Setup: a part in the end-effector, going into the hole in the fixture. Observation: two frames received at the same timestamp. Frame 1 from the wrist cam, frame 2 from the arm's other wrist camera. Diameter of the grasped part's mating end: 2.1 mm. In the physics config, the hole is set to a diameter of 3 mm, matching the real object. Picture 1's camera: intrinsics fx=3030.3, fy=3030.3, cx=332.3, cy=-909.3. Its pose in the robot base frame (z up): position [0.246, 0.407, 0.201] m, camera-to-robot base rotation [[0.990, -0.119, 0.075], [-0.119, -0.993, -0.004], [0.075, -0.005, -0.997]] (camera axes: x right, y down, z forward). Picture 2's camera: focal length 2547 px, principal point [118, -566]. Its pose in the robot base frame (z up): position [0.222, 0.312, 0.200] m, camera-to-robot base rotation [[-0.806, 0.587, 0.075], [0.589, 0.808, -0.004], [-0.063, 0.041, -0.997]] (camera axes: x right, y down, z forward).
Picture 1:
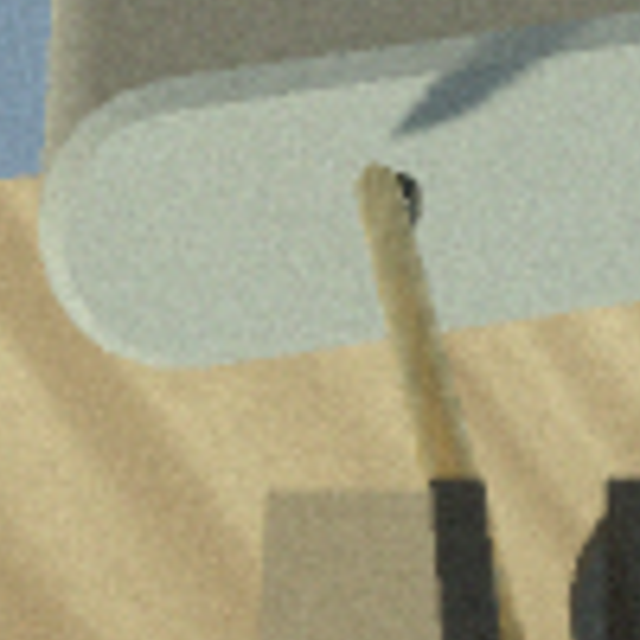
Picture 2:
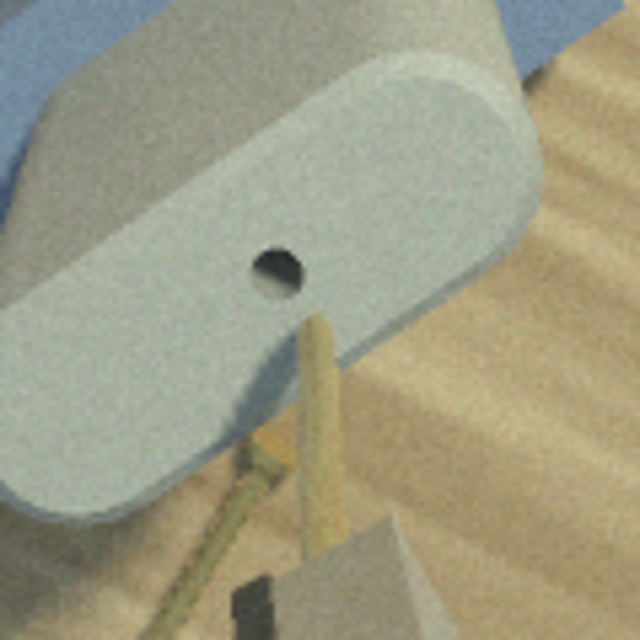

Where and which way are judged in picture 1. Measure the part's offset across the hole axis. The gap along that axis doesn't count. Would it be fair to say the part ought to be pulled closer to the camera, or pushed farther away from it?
pushed

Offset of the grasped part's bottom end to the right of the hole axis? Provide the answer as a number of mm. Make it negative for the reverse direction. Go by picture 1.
-0.5

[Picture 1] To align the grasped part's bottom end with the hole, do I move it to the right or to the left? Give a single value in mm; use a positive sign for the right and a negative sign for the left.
0.5

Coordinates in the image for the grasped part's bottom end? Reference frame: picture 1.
[371, 164]

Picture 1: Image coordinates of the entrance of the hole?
[392, 203]

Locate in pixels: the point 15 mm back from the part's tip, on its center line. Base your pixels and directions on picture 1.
[403, 290]

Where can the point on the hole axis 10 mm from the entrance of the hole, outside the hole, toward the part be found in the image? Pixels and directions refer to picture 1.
[413, 286]

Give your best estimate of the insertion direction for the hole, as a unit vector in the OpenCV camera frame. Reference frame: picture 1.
[-0.07, 0.00, 1.00]

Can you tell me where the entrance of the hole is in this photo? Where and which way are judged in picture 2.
[277, 274]

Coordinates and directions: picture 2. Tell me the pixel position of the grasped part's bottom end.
[315, 313]

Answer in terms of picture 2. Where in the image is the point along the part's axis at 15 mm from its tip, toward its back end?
[319, 430]

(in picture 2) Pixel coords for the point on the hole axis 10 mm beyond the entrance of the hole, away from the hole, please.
[276, 346]

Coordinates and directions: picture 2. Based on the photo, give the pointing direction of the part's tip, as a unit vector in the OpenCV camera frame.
[0.06, -0.04, 1.00]

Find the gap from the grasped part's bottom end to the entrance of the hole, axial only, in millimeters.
1.5

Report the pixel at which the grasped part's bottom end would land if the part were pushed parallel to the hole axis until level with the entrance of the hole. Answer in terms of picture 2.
[315, 302]

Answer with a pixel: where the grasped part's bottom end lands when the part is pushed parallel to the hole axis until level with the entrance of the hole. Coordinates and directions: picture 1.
[368, 153]
